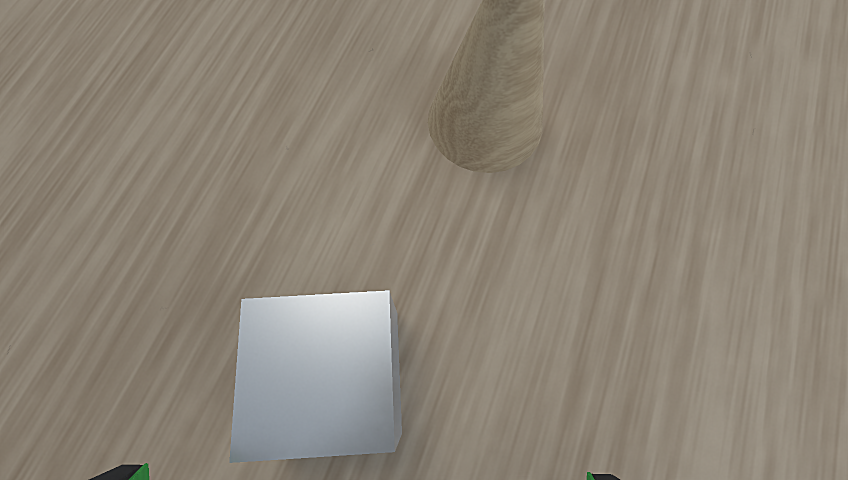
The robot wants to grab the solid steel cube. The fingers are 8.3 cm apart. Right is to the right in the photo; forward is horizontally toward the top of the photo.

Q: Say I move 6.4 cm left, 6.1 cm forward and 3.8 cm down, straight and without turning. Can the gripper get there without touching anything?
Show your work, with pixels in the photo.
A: Path of the gripper's tip: (367, 477) to (186, 238)
Height above the table: 4.8 cm to 1.0 cm
After 5.9 cm, a finger hits the solid steel cube at (388, 328).
Answer: No.
